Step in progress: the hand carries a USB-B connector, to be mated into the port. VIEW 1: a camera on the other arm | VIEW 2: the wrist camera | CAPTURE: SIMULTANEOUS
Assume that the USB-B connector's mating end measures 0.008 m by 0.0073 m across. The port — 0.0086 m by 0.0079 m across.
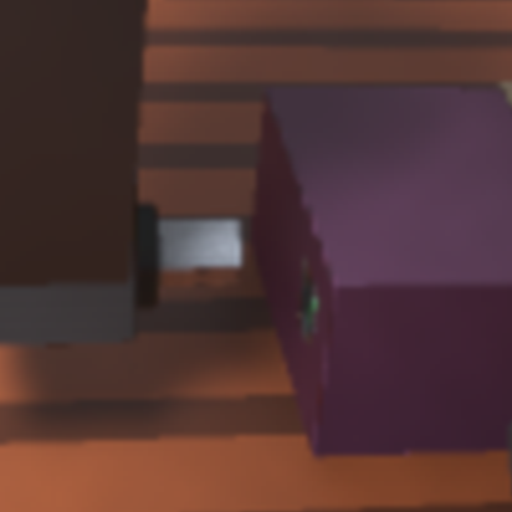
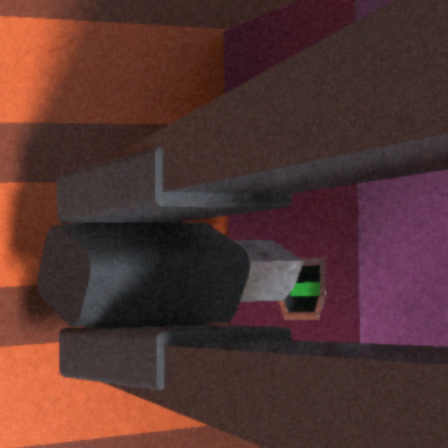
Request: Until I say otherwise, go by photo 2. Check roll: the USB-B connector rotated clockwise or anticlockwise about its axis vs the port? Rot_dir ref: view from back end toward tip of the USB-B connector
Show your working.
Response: Across its tip, its midline runs from [273, 292] to [288, 250]
Matched to the port, that would run from [280, 294] to [280, 248]
So it's rolled about 27° clockwise
Answer: clockwise
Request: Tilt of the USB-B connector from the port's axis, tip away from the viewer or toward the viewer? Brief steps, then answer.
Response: If it were straight, the USB-B connector would be seen about 48° from end-on
It's seen about 49° from end-on
Its back end leans 49 - 48 = 1° away from the viewer, so its tip points toward the viewer
Answer: toward
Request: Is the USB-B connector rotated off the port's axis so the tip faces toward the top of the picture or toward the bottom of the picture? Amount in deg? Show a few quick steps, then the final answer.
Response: Tip at [280, 271]
30 mm back along its center line: [113, 274]
If it were straight, that would be at [116, 278]
The difference has a component of 4.1 px toward the top of the picture
At about 6.85 px/mm, that's 4.1 / 6.85 = 0.6 mm
Its back end leans asin(0.6 / 30) = 1° that way, so its tip points toward the bottom of the picture
Answer: down, 1°
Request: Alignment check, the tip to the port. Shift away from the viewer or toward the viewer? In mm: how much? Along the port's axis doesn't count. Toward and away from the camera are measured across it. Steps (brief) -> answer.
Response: Photo 2: tip at [280, 271], port at [300, 289]
Photo 1: tip at [237, 254], port at [307, 305]
Let g be the gap along the axis, d the offset away from photo 2's camera, and s the offset downward in photo 2
s ≈ -3.1 mm
In photo 2 it looks 2.8 mm out along the axis: 0.73 g + 0.69 d + 0.01 s = 2.8
In photo 1 it looks -7.8 mm across the axis (down is positive): 0.83 d + 0.56 s = -7.8
Solving: g = 10.8 mm, d = -7.3 mm
Answer: away, 7.3 mm
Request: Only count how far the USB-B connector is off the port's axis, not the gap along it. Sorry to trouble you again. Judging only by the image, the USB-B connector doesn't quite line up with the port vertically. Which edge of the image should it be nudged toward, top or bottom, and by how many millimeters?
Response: Bottom, 3.1 mm
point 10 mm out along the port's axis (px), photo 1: [241, 306]
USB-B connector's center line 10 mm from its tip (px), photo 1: [170, 256]
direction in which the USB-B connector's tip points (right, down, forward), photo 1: [0.99, -0.03, 0.12]
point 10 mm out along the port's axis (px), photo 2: [252, 291]
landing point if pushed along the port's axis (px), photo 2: [334, 269]
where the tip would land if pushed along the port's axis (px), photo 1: [309, 253]
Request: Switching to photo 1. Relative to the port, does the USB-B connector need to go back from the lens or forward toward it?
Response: Back from the lens, 1.4 mm.
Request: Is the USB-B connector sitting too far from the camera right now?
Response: No
